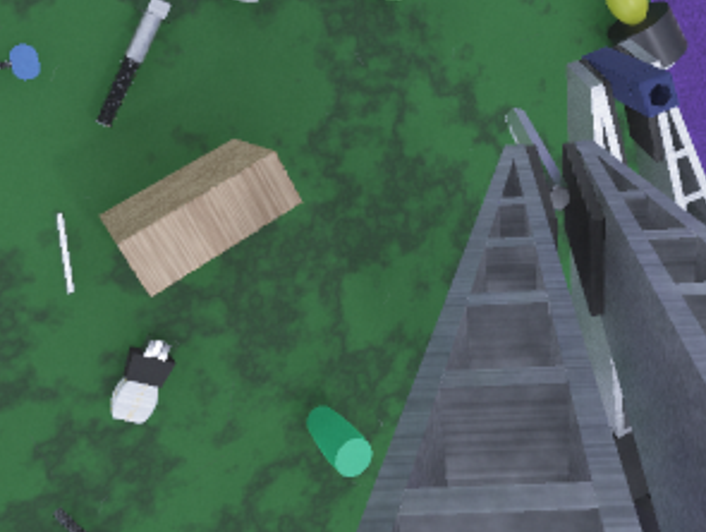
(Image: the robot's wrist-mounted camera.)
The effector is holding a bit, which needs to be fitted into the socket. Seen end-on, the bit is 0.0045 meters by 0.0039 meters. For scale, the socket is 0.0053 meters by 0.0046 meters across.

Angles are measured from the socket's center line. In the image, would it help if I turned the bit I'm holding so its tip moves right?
No

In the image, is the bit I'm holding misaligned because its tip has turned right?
Yes

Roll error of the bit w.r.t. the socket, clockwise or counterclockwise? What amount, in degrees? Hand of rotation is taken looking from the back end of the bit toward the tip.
Can't tell exactly from this view: probably between 24° clockwise and 5° counterclockwise. A closer look or another angle would help.

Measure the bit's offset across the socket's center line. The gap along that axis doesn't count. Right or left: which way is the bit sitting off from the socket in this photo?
left

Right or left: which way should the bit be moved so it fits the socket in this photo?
right

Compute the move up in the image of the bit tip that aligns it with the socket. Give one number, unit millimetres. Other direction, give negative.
2.8

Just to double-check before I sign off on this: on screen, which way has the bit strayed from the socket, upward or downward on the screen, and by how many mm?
Downward, 2.8 mm

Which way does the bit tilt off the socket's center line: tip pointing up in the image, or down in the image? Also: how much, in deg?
up, 4°

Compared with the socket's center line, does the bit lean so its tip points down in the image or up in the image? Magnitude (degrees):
up, 4°

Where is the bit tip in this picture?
(515, 117)

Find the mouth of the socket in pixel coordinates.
(660, 95)

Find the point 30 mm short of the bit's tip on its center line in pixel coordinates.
(546, 174)

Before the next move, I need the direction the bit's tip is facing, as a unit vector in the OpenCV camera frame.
[-0.07, -0.34, 0.94]

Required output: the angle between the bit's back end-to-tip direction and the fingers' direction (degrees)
5°

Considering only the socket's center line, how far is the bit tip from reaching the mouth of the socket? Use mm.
2.5 mm

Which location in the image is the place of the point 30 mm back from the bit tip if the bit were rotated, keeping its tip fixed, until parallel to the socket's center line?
(564, 160)
